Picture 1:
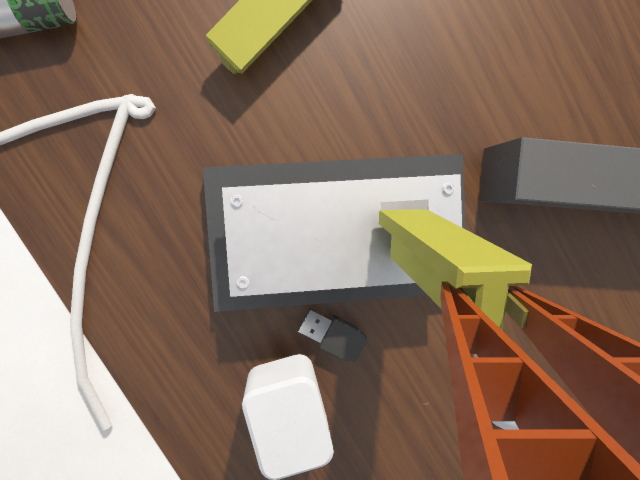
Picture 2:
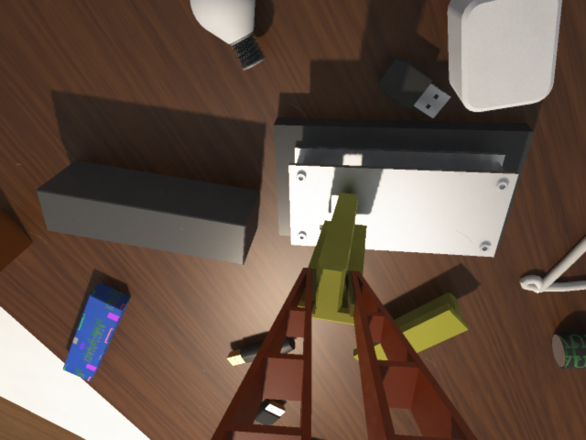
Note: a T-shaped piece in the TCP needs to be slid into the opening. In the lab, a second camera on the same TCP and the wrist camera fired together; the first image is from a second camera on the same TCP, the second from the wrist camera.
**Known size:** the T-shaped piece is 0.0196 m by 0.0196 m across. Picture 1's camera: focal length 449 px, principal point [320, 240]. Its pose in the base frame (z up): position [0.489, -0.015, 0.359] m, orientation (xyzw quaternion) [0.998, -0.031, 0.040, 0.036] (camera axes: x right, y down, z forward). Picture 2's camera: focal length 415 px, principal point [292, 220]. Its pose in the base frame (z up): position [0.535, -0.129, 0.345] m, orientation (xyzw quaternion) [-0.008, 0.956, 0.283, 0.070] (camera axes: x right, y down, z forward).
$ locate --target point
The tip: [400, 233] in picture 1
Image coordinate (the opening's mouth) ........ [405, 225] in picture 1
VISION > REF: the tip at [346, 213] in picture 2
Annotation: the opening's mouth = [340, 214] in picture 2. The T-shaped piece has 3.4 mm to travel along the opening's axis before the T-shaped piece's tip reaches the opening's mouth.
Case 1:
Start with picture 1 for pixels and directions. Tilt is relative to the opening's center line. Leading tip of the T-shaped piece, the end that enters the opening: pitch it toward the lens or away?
Away
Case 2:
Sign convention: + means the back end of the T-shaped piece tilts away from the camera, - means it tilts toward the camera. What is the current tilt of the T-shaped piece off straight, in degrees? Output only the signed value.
+5.9
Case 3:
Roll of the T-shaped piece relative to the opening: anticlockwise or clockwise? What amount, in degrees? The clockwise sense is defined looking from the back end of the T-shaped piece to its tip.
3.0° clockwise
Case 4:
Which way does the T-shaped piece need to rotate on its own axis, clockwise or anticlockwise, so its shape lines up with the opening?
anticlockwise
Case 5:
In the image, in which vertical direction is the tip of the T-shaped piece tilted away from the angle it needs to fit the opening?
Up
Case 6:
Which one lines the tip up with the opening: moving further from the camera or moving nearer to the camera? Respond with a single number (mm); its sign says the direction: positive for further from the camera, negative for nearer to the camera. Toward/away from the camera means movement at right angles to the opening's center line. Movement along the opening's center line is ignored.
2.3
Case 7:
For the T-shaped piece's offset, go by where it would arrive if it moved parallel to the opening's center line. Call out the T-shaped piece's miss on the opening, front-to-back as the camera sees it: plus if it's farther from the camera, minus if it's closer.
-2.3 mm
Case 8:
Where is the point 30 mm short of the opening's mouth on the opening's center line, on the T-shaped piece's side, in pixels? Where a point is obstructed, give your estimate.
[429, 228]
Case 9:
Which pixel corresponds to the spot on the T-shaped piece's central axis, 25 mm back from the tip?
[423, 250]
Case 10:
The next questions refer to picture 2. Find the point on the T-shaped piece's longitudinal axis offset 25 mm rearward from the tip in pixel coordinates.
[342, 234]
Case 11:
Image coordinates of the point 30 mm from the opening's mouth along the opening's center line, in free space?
[337, 252]
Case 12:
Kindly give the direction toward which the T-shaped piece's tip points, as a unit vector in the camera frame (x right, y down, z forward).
[0.20, -0.36, 0.91]
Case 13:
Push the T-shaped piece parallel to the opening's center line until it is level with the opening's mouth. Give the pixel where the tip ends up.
[347, 209]
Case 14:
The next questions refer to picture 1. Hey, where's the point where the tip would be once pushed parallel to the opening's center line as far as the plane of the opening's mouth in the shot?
[398, 232]
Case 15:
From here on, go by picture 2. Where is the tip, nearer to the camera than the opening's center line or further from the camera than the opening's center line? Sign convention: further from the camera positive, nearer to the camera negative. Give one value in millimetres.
-2.9
